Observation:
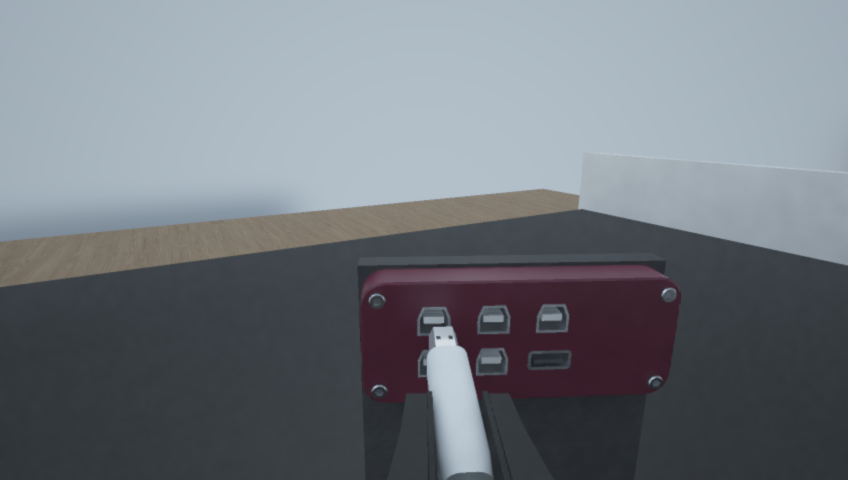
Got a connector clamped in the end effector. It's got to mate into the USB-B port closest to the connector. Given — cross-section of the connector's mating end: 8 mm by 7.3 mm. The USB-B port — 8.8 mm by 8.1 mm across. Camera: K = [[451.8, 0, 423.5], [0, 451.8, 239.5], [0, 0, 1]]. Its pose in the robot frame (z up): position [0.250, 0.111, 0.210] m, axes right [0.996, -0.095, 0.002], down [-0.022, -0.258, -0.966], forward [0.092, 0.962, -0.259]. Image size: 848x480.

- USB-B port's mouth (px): (434, 321)
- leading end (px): (442, 336)
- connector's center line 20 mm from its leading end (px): (449, 381)
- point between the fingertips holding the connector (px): (457, 410)
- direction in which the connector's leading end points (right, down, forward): [-0.06, -0.39, 0.92]
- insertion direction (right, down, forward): [-0.06, -0.26, 0.96]
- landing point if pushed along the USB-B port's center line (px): (440, 326)
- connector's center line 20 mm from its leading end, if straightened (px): (449, 372)

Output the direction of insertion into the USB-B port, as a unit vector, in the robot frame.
[0.03, 1.00, 0.00]

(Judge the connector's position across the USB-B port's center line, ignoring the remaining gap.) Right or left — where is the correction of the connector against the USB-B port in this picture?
Left

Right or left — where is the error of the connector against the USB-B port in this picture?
Right

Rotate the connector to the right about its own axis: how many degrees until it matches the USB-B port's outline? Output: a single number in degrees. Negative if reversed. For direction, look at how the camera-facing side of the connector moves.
0.0

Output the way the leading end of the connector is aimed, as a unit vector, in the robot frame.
[0.03, 0.99, 0.14]

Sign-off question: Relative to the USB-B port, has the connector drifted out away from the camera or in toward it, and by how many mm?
Out away from the camera, 2.2 mm

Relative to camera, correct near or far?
Near

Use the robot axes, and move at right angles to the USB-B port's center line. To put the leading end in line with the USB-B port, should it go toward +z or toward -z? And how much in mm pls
+z, 1.9 mm

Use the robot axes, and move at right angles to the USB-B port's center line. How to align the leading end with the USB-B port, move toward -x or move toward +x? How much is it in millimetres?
-x, 1.9 mm

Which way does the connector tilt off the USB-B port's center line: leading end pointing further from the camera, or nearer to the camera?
nearer

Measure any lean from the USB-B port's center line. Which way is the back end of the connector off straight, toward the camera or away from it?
Away from the camera, by 8.0°.

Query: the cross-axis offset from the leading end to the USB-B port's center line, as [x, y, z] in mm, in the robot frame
[-1.9, 0.1, 1.9]
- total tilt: 8.2 deg
